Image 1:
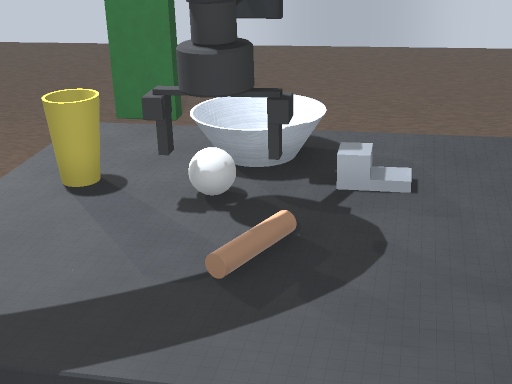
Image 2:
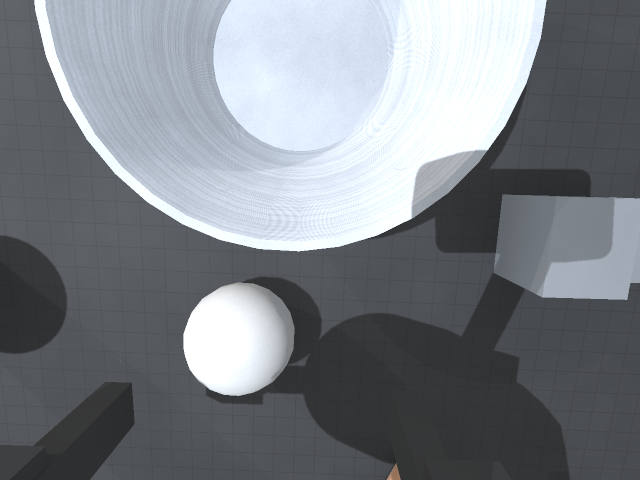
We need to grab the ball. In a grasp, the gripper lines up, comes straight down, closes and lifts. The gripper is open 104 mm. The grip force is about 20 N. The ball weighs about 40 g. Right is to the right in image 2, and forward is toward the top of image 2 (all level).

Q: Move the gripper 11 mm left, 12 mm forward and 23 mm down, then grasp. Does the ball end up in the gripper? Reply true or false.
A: true

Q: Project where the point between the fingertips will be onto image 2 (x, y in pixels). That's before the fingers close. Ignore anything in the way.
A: [245, 350]
